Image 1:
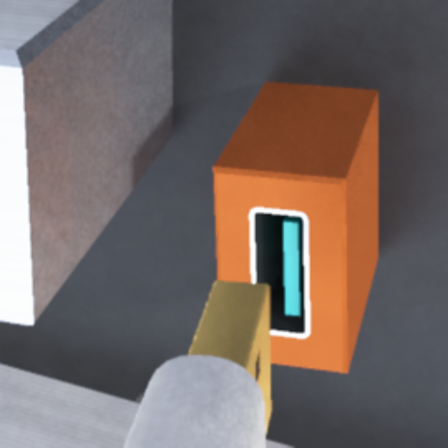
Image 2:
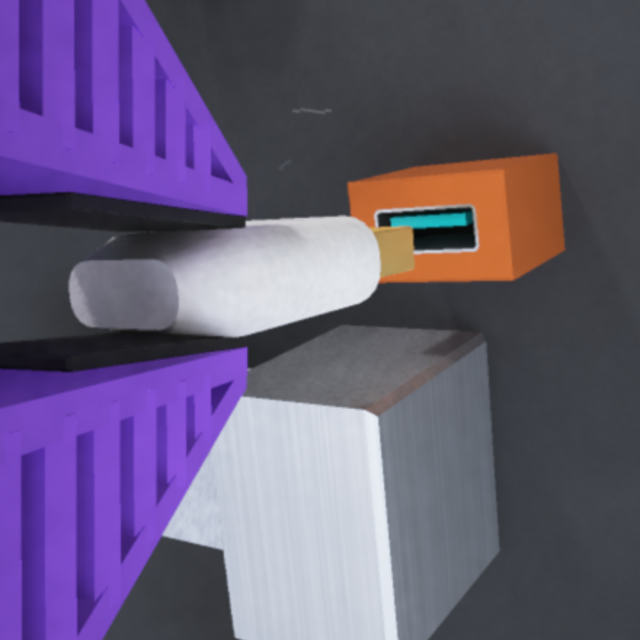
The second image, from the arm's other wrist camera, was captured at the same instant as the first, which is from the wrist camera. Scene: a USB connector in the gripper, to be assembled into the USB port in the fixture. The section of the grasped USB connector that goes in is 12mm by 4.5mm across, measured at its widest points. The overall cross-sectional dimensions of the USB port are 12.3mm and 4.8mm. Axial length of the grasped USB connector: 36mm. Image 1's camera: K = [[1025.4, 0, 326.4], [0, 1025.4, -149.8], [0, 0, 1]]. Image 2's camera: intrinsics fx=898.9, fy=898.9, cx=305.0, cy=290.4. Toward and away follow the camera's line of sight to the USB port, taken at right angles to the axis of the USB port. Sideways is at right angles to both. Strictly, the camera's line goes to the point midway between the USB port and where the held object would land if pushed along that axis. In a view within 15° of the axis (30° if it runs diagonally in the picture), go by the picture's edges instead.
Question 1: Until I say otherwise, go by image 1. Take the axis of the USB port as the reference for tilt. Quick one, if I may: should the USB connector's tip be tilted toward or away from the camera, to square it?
Toward
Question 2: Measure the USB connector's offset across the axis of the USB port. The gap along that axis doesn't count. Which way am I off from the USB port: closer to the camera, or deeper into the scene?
Closer to the camera.
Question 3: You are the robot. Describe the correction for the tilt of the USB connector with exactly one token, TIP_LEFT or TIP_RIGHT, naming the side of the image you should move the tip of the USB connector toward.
TIP_RIGHT
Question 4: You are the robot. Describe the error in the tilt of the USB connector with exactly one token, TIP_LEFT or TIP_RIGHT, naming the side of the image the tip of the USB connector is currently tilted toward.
TIP_LEFT
